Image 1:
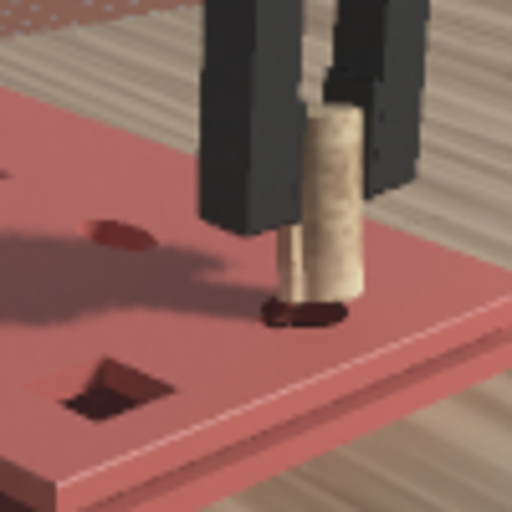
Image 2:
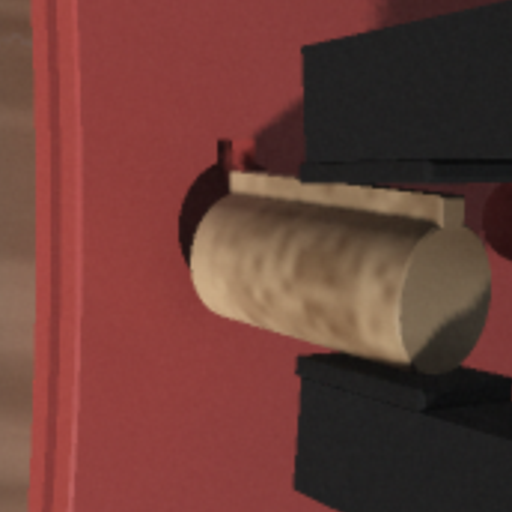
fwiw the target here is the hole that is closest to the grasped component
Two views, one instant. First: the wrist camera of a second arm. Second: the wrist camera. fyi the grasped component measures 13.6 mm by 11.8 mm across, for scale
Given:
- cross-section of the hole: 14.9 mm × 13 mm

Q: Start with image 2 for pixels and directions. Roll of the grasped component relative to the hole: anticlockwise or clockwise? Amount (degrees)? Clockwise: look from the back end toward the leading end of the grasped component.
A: 0.0°

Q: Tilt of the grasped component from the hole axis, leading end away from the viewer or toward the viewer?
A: toward

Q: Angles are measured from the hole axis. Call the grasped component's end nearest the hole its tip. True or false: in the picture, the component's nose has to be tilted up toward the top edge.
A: False

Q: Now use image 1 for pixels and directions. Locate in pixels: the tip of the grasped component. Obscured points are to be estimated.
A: (322, 294)

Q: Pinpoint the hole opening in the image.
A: (304, 310)

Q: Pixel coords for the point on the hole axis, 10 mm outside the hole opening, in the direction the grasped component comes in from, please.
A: (308, 246)

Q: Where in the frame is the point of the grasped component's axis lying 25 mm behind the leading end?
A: (318, 124)

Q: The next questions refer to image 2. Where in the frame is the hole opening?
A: (236, 227)

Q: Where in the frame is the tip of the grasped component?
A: (237, 254)

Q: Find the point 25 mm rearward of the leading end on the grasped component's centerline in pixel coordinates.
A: (427, 296)

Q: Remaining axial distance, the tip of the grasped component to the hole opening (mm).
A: 2.2 mm

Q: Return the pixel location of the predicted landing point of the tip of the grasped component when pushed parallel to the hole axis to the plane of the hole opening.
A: (226, 253)

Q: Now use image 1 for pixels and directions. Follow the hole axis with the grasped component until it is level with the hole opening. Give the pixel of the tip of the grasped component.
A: (321, 308)
